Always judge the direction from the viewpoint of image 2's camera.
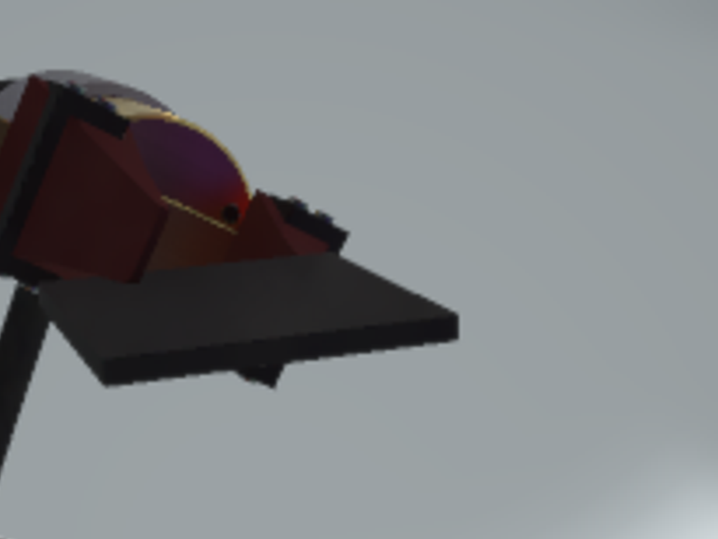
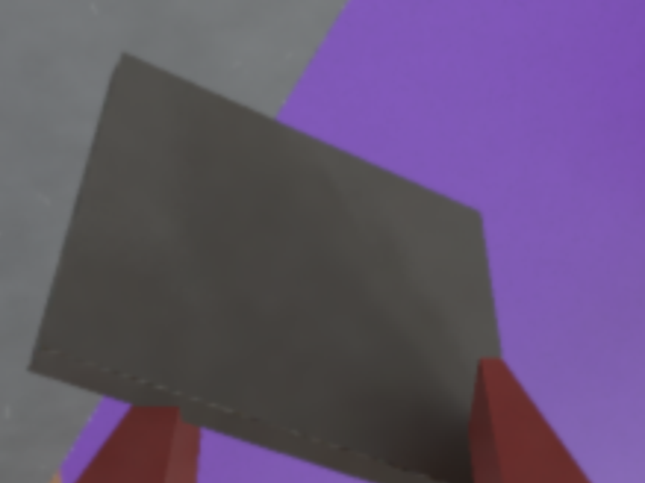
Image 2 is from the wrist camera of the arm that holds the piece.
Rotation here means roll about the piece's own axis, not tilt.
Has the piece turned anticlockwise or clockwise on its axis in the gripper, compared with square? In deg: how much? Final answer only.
29° clockwise
